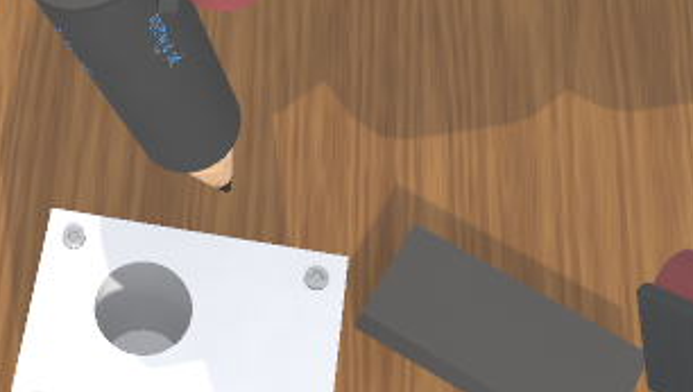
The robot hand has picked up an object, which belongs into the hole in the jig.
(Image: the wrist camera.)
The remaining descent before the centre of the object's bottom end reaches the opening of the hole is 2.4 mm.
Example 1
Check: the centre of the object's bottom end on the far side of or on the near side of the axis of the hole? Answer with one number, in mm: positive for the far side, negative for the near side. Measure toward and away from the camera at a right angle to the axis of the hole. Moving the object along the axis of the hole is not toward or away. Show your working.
Lower end at (226, 188), hole at (143, 307)
Gap along the axis ≈ 2.4 mm
Pushed straight in, it lands at (225, 193)
Its miss has a component of 122.5 px to the far side
Scale that way ≈ 4.89 px/mm
Offset = 122.5 / 4.89 = 25.1 mm
So: 25.1
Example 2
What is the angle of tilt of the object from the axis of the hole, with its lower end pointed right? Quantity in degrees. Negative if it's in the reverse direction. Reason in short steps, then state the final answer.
Lower end at (226, 188)
50 mm back along its center line: (173, 96)
If it were straight, that would be at (246, 59)
The difference has a component of 70.0 px left
At about 6.44 px/mm, that's 70.0 / 6.44 = 10.9 mm
Its back end leans asin(10.9 / 50) = 13° that way, so its lower end points right
So: 13
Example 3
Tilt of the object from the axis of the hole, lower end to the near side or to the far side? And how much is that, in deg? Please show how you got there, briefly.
Lower end at (226, 188)
50 mm back along its center line: (173, 96)
If it were straight, that would be at (246, 59)
The difference has a component of 37.4 px to the near side
At about 5.63 px/mm, that's 37.4 / 5.63 = 6.6 mm
Its back end leans asin(6.6 / 50) = 8° that way, so its lower end points to the far side
So: 8° to the far side
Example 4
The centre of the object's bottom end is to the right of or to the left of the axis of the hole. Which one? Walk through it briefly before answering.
Lower end at (226, 188), hole at (143, 307)
Gap along the axis ≈ 2.4 mm
Pushed straight in, it lands at (225, 193)
Its miss has a component of 71.2 px right
Scale that way ≈ 5.25 px/mm
Offset = 71.2 / 5.25 = 13.6 mm
So: Right
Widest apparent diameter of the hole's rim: 98 px
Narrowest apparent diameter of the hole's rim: 93 px
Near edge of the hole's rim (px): (138, 355)
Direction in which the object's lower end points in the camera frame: [0.28, 0.30, 0.91]
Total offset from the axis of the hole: 28.5 mm
